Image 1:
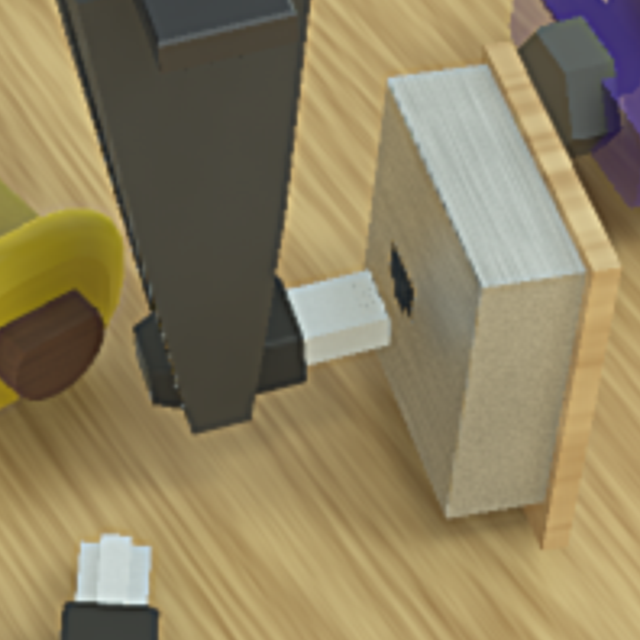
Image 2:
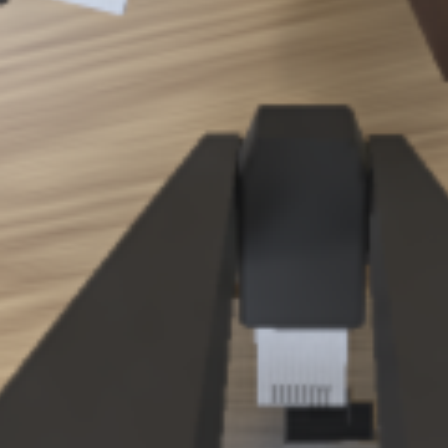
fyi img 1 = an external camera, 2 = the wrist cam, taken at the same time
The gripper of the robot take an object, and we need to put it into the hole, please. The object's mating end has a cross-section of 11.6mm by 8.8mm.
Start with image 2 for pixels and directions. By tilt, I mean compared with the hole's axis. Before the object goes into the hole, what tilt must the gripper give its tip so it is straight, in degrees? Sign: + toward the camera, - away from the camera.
-8°
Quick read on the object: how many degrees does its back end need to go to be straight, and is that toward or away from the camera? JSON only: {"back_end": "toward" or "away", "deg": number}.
{"back_end": "toward", "deg": 8}
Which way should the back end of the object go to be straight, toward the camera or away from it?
Toward the camera, by 8°.
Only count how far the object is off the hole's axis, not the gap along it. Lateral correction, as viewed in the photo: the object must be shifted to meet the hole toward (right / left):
Right
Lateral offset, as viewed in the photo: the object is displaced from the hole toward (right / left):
Left
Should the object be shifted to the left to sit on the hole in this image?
No
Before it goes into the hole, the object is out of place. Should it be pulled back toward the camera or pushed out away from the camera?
Pulled back
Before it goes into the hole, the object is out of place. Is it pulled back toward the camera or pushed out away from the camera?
Pushed out
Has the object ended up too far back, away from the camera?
Yes
